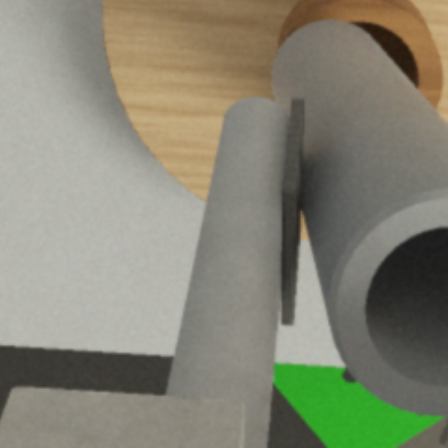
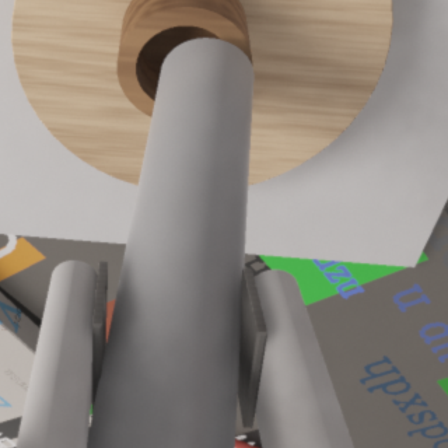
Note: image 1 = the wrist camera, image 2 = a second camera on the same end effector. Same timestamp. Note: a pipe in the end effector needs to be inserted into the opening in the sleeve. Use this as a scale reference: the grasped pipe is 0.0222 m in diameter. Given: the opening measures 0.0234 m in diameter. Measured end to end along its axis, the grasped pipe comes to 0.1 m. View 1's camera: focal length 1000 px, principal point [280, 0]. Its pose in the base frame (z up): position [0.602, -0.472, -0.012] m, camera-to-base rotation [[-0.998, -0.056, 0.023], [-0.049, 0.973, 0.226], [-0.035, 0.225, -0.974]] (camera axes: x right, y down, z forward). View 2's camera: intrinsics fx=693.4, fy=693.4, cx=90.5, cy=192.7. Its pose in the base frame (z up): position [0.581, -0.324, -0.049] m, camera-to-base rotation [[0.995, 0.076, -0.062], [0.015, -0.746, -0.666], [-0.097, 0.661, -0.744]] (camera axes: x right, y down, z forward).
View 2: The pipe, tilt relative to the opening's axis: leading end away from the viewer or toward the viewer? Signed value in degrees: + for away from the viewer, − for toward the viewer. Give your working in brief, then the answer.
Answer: Leading end at [206, 77]
50 mm back along its center line: [186, 234]
If it were straight, that would be at [214, 220]
The difference has a component of 15.5 px away from the viewer
At about 3.77 px/mm, that's 15.5 / 3.77 = 4.1 mm
Its rear end leans asin(4.1 / 50) = 5° that way, so its leading end points toward the viewer
Answer: -5
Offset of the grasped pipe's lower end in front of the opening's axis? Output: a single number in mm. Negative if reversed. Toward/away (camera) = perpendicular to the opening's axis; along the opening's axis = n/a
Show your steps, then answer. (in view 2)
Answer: View 2: leading end at [206, 77], opening at [183, 69]
View 1: leading end at [329, 77], opening at [358, 80]
Let g be the gap along the axis, d the offset away from view 2's camera, and s the offset to the right in view 2
s ≈ 5.5 mm
In view 2 it looks 2.0 mm out along the axis: 0.52 g + 0.85 d - 0.03 s = 2.0
In view 1 it looks -1.3 mm out along the axis: 0.3 g - 0.95 d - 0.05 s = -1.3
Solving: g = 1.6 mm, d = 1.6 mm
Answer: -1.6
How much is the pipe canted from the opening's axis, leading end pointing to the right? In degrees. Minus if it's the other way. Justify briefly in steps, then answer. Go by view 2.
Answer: Leading end at [206, 77]
50 mm back along its center line: [186, 234]
If it were straight, that would be at [214, 220]
The difference has a component of 27.5 px to the left
At about 5.31 px/mm, that's 27.5 / 5.31 = 5.2 mm
Its rear end leans asin(5.2 / 50) = 6° that way, so its leading end points to the right
Answer: 6
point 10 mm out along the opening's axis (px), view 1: [360, 96]
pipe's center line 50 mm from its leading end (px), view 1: [368, 151]
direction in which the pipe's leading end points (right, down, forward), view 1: [-0.06, -0.13, 0.99]
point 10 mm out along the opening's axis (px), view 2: [183, 92]
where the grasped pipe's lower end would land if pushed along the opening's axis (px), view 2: [206, 73]
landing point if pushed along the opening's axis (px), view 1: [329, 74]
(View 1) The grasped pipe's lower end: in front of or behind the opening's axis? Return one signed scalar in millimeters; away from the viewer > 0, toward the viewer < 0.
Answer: -1.6
